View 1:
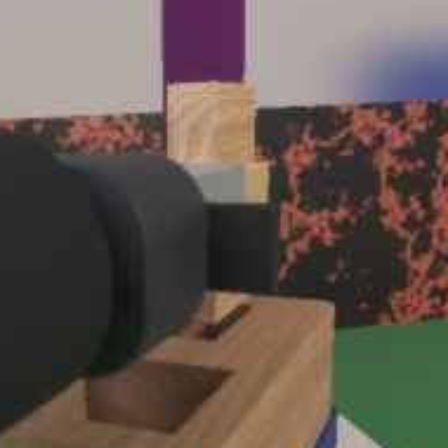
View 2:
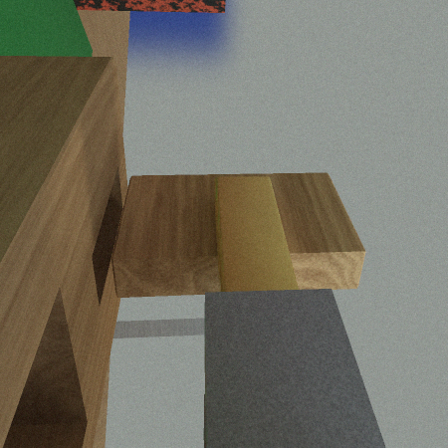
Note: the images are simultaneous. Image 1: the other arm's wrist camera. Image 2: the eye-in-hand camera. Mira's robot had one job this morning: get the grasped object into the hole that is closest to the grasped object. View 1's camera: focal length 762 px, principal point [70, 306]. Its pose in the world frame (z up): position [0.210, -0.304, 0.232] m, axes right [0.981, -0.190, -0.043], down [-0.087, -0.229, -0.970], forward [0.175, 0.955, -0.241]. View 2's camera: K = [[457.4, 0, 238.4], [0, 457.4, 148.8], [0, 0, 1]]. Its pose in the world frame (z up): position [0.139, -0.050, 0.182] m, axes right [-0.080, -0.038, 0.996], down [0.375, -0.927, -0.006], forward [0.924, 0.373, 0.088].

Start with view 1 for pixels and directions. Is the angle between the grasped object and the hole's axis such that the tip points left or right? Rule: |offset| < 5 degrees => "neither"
neither

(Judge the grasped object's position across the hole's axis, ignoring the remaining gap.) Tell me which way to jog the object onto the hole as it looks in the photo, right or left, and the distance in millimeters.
Left, 2 millimeters

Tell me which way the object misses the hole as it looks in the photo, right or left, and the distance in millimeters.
Right, 2 millimeters
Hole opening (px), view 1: [209, 319]
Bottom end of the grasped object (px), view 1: [214, 307]
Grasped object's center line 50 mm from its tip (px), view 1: [214, 187]
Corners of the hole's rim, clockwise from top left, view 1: [157, 335], [205, 301], [255, 305], [214, 340]
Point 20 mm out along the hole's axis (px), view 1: [209, 272]
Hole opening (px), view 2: [109, 228]
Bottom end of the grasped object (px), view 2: [123, 230]
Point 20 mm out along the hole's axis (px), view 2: [160, 227]
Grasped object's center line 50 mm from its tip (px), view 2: [247, 227]
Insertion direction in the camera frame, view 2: [-1.00, 0.01, -0.09]
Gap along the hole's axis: 5 mm
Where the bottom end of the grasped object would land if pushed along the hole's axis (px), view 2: [110, 230]
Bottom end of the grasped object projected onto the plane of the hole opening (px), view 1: [214, 319]
